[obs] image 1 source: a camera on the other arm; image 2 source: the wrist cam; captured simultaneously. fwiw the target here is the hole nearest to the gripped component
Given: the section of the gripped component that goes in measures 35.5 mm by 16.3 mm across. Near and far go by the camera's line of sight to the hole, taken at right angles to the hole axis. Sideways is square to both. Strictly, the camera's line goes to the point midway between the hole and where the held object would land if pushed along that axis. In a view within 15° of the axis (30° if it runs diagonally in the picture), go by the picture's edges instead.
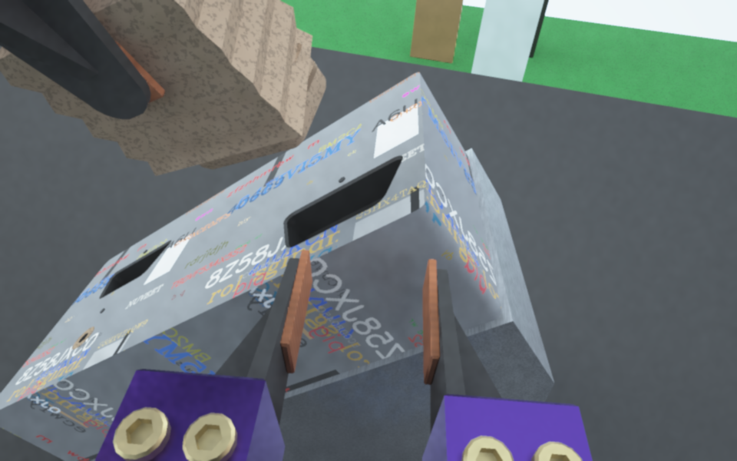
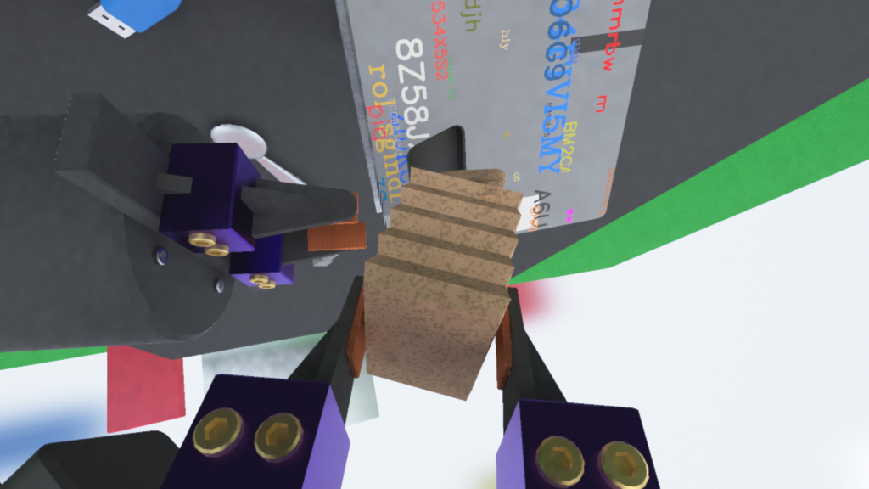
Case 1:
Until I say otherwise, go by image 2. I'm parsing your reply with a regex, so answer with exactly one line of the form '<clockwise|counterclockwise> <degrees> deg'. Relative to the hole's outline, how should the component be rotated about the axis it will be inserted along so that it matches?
counterclockwise 11 deg

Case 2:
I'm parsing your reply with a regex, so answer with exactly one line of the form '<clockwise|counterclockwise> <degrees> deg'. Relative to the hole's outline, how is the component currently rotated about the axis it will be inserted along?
clockwise 11 deg

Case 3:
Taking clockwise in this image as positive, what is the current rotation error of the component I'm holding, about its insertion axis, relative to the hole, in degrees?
+11°

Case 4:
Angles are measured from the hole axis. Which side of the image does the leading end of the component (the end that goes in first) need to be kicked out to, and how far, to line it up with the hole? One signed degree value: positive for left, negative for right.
28°

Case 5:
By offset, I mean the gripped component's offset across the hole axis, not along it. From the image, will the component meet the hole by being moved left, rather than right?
Yes

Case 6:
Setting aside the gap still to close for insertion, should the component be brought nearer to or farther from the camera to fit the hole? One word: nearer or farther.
farther

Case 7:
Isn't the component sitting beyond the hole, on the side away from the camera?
No

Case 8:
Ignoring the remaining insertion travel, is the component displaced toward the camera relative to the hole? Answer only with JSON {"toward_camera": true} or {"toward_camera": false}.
{"toward_camera": true}
